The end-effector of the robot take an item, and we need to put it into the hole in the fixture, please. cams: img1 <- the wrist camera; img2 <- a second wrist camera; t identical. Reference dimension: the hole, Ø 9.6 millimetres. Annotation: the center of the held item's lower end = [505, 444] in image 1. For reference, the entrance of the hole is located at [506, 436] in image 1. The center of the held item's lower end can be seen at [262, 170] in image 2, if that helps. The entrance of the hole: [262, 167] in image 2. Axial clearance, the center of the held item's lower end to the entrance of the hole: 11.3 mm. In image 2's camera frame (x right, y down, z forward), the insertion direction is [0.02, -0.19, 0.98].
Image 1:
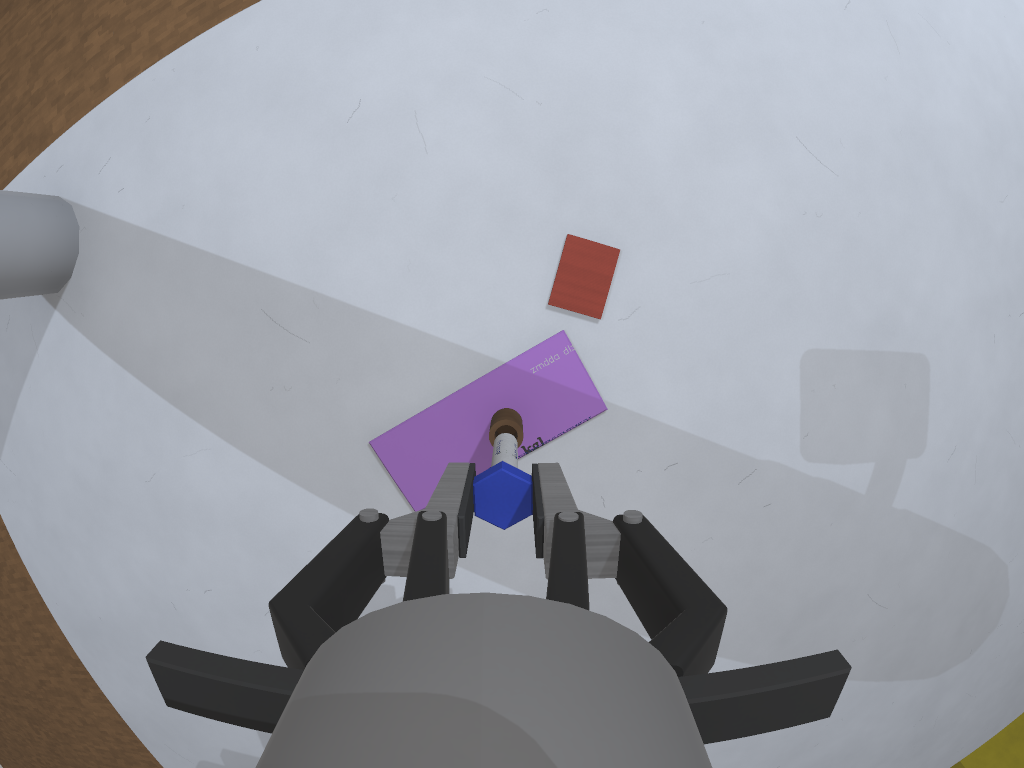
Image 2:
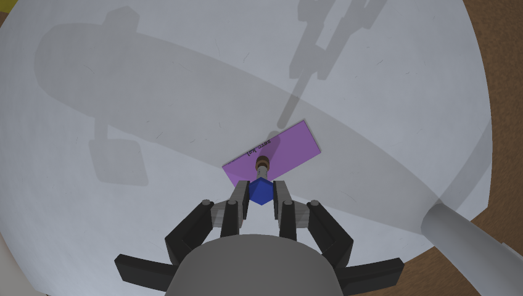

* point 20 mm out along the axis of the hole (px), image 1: [505, 451]
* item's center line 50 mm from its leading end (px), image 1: [503, 495]
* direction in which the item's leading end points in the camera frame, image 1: [0.02, -0.19, 0.98]
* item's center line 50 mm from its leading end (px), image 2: [261, 191]
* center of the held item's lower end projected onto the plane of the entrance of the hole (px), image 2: [262, 167]
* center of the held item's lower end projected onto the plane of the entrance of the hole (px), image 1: [506, 436]
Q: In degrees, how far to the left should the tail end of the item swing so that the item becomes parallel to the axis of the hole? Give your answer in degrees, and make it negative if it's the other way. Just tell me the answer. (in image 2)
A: 0
